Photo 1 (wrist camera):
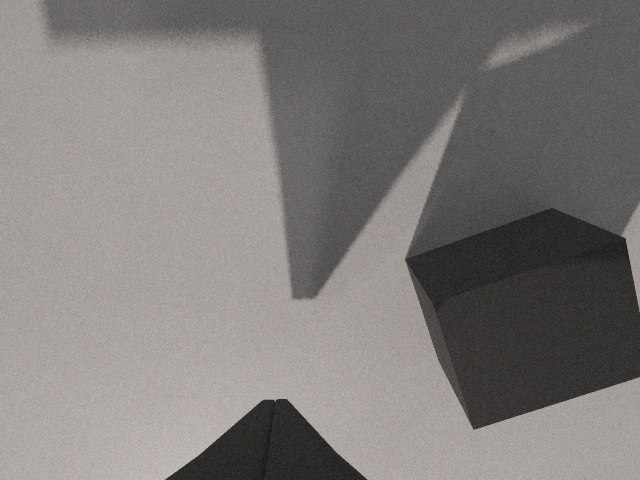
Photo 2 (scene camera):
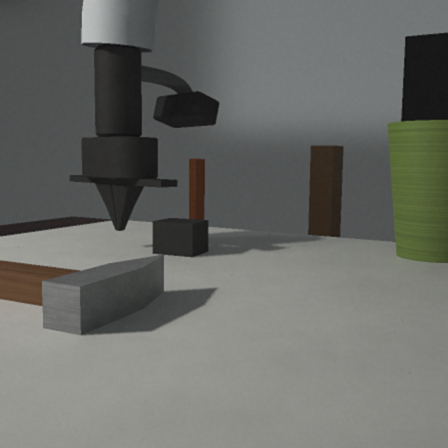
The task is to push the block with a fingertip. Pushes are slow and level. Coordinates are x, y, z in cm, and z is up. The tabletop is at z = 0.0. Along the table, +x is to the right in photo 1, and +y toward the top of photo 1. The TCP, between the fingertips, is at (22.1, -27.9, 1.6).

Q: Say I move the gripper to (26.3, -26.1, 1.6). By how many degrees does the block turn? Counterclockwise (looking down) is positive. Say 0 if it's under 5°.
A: 0

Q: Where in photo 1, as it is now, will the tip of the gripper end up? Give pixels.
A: (455, 340)

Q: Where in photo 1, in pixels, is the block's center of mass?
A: (515, 310)
